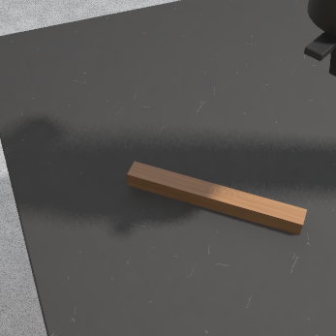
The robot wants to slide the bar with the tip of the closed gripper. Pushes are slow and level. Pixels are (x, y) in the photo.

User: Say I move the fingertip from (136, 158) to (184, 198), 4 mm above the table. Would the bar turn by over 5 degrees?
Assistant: Yes.
